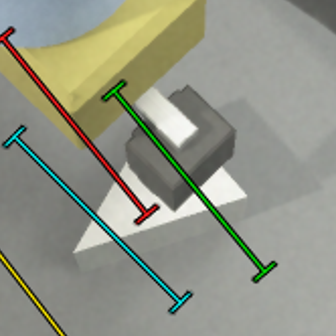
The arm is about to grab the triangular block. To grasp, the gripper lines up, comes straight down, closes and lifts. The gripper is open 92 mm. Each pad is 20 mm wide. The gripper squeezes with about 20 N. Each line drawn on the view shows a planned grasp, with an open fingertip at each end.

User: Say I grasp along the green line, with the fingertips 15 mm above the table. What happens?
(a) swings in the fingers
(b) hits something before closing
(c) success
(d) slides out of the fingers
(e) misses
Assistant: c
